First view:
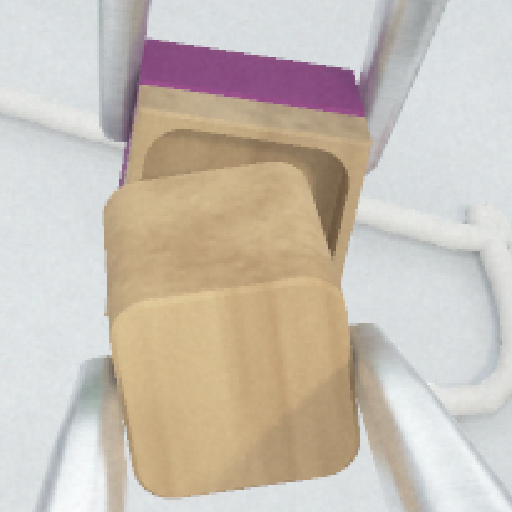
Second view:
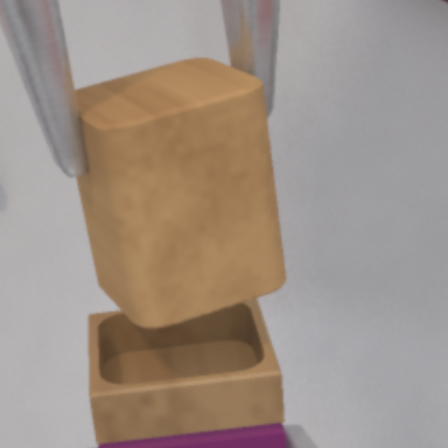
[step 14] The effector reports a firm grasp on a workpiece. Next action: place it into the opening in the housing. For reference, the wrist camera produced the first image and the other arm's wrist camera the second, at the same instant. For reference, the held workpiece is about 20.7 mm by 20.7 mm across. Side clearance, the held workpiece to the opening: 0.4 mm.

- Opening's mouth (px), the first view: (235, 232)
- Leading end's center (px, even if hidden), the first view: (214, 262)
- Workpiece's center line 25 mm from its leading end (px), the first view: (237, 390)
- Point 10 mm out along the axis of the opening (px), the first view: (238, 274)
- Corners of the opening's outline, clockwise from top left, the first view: (150, 123), (356, 154), (315, 335), (119, 307)
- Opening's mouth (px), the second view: (177, 340)
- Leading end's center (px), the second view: (189, 283)
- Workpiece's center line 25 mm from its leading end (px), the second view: (158, 94)
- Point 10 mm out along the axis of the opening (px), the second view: (170, 271)
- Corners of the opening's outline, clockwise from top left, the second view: (97, 316), (247, 297), (269, 367), (99, 388)
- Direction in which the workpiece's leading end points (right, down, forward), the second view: [0.19, 0.85, 0.49]
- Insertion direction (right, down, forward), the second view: [0.12, 0.86, 0.50]
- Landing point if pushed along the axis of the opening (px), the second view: (195, 338)
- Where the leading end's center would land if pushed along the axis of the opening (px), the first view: (213, 229)
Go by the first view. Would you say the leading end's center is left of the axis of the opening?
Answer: Yes
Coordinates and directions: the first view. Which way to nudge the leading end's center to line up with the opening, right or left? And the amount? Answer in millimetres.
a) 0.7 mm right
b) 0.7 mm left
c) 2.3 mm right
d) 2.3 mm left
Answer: c
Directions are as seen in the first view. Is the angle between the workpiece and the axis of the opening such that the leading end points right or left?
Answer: Left
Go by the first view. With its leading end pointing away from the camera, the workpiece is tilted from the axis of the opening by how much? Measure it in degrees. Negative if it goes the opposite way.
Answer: -1
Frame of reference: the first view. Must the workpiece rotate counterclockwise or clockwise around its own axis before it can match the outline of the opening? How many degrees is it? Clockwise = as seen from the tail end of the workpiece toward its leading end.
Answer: Clockwise, 17 degrees
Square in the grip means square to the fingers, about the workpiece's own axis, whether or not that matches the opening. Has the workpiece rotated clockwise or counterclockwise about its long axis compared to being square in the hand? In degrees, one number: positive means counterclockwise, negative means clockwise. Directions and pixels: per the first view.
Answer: +1
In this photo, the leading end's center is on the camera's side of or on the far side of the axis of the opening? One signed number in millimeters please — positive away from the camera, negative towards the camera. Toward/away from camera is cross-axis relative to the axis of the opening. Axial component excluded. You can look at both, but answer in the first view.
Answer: -0.5
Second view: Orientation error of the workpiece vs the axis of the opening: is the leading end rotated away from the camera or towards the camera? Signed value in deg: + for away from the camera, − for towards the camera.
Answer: 0
